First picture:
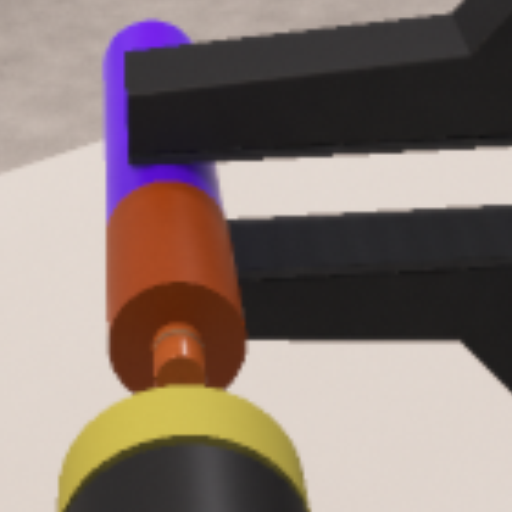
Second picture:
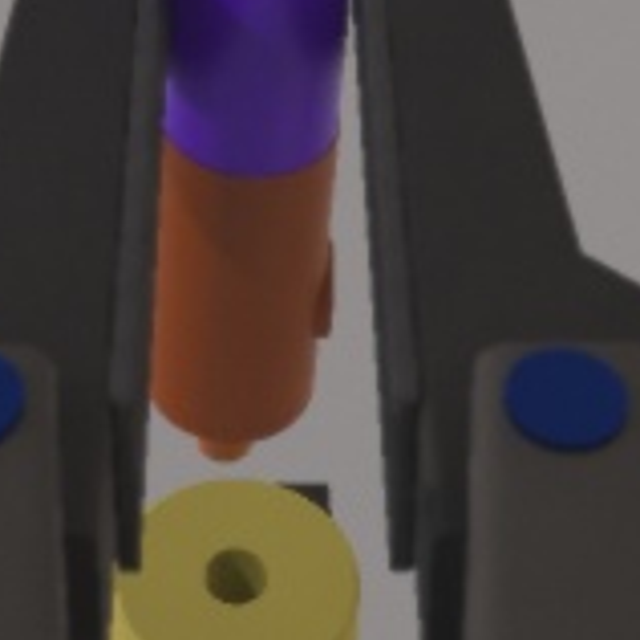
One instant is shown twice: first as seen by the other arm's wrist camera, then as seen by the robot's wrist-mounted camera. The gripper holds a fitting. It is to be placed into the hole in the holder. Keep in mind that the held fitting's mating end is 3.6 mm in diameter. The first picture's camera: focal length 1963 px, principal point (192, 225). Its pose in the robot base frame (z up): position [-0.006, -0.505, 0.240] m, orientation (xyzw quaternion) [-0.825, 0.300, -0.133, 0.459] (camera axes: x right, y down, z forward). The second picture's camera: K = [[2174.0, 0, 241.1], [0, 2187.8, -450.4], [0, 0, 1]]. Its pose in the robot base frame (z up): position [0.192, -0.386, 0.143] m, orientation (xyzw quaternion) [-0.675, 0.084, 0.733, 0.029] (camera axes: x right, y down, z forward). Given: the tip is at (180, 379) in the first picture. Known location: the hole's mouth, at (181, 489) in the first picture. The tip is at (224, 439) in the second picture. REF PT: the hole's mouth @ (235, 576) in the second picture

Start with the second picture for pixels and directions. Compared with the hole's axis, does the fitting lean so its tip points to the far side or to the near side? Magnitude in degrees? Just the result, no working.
0°

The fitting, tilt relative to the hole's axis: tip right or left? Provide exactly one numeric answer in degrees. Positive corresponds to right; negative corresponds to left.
-2

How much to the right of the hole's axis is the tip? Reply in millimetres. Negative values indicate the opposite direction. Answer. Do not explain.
-0.9
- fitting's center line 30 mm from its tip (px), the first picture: (164, 211)
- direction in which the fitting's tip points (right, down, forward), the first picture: [0.05, 0.39, -0.92]
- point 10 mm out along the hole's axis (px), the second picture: (239, 460)
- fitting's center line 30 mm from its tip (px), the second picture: (256, 32)
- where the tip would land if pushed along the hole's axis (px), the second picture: (221, 583)
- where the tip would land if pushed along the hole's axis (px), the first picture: (189, 476)
